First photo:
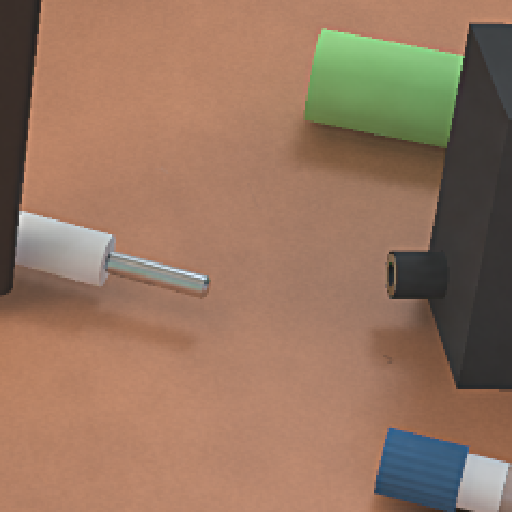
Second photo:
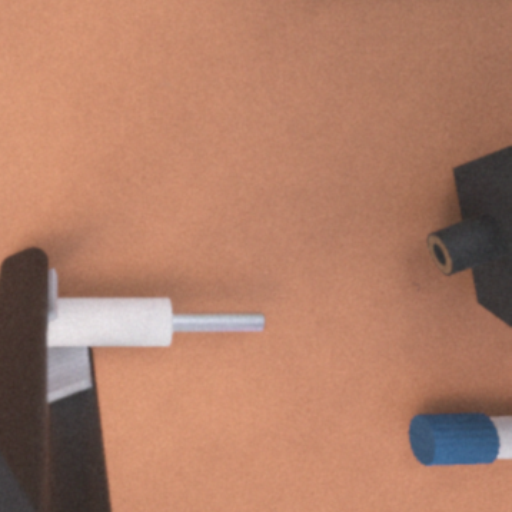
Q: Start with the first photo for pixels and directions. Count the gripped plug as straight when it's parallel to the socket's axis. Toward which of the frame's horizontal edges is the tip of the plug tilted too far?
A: Toward the bottom edge

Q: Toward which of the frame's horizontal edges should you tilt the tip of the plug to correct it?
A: Toward the top edge

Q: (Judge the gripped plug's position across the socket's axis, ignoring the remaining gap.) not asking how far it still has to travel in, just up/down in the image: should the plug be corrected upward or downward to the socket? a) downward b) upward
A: b

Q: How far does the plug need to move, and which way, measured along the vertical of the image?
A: 3 mm toward the top

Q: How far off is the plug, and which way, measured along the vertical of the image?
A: 3 mm toward the bottom

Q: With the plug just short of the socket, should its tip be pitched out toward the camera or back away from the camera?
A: Back away from the camera

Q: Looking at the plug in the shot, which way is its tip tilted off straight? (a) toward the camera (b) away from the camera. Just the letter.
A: a

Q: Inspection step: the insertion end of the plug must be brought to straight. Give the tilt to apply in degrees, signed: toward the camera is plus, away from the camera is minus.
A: -19°
